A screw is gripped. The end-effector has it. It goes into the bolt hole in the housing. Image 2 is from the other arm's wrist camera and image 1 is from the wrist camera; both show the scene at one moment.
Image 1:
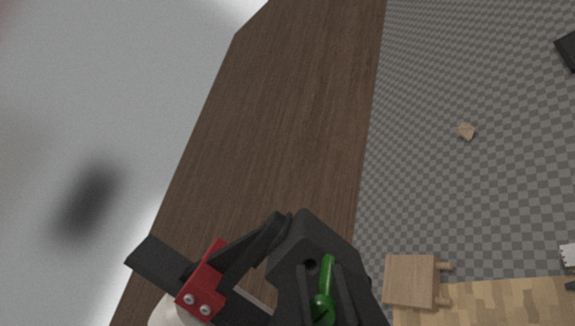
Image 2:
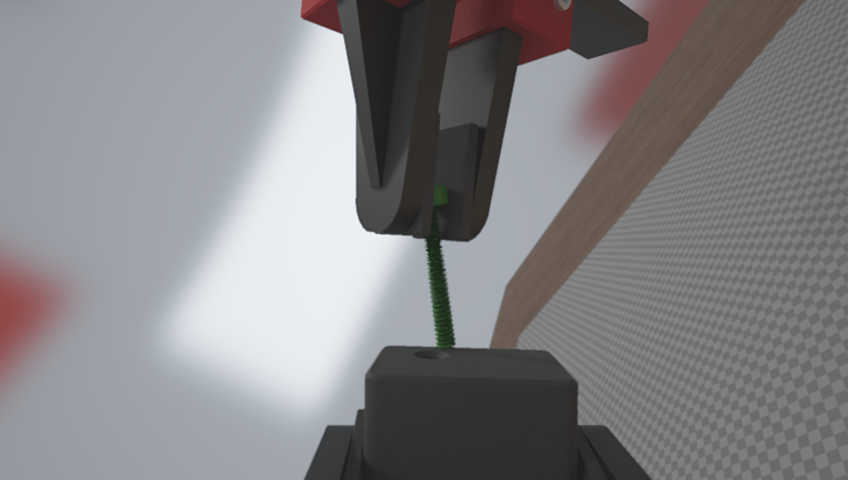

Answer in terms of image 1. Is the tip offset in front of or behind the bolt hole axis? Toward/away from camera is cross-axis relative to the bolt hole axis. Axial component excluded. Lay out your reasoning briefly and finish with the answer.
Image 1: tip at (328, 259), bolt hole at (310, 266)
Image 2: tip at (446, 345), bolt hole at (430, 354)
Let g be the gap along the axis, d the offset away from image 1's camera, and s the offset to the right in image 1
s ≈ 6.5 mm
In image 1 it looks -2.2 mm out along the axis: 0.52 g + 0.85 d - 0.05 s = -2.2
In image 2 it looks 1.8 mm out along the axis: 0.98 g - 0.16 d + 0.15 s = 1.8
Solving: g = 0.4 mm, d = -2.5 mm
Final answer: in front
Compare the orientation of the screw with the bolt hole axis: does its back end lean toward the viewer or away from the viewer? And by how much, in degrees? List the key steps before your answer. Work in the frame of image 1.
If it were straight, the screw would be seen about 30° from end-on
It's seen about 27° from end-on
Its back end leans 30 - 27 = 3° toward the viewer, so its tip points away from the viewer
Final answer: toward, 3°
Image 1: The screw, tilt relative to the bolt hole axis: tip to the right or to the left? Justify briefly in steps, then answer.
Tip at (328, 259)
30 mm back along its center line: (321, 315)
If it were straight, that would be at (338, 322)
The difference has a component of 16.0 px to the left
At about 4.07 px/mm, that's 16.0 / 4.07 = 3.9 mm
Its back end leans asin(3.9 / 30) = 7° that way, so its tip points to the right
Final answer: right
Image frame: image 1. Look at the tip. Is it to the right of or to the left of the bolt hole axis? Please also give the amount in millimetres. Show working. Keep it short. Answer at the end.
Tip at (328, 259), bolt hole at (310, 266)
Gap along the axis ≈ 0.4 mm
Pushed straight in, it lands at (328, 258)
Its miss has a component of 19.2 px to the right
Scale that way ≈ 2.96 px/mm
Offset = 19.2 / 2.96 = 6.5 mm
Final answer: right, 6.5 mm
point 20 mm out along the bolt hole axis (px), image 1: (311, 304)
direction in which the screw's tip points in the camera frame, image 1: [0.20, -0.18, 0.96]
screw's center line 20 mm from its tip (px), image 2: (433, 242)
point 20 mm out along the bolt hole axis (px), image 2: (432, 243)
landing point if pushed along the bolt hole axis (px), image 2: (446, 347)
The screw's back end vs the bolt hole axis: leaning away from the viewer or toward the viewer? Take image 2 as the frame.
toward
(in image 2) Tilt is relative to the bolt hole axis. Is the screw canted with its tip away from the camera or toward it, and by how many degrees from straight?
Tip away from the camera, 3°
